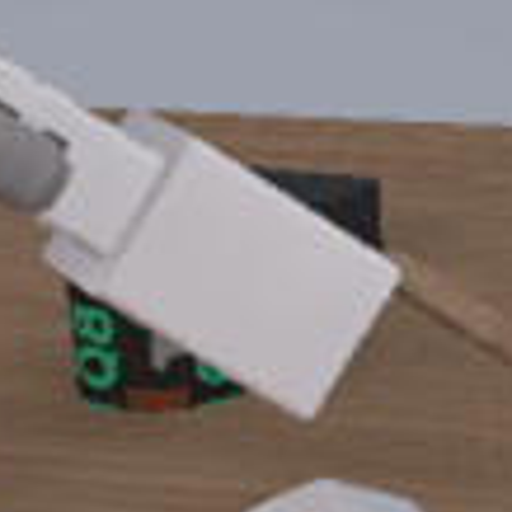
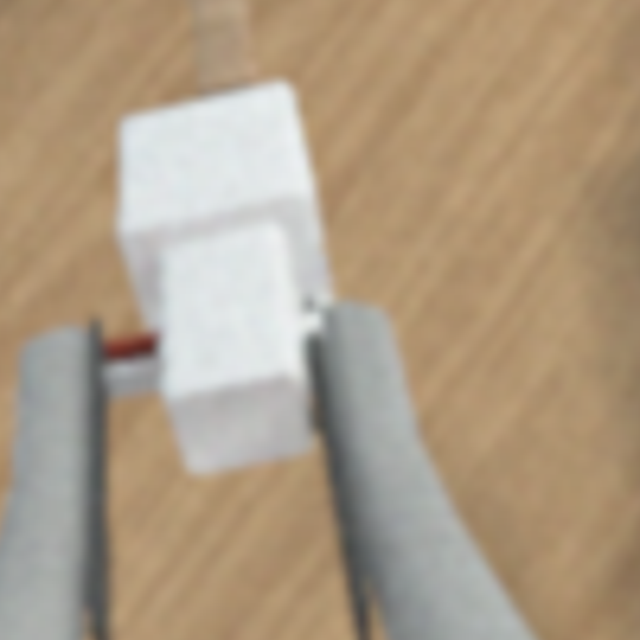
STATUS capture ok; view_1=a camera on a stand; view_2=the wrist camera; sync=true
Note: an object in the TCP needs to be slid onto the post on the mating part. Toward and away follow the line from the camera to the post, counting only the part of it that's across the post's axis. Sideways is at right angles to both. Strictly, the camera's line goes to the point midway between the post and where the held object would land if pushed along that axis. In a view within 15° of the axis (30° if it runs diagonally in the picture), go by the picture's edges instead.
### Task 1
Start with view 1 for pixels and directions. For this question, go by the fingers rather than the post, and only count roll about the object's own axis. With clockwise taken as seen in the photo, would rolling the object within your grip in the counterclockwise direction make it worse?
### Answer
Yes
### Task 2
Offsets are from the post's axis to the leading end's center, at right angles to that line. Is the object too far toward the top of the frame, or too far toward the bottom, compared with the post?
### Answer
Too far toward the bottom
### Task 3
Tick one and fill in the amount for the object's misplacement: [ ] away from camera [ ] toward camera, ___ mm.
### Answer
Away from camera, 2 mm
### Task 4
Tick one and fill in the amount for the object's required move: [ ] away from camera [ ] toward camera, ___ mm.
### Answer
Toward camera, 2 mm
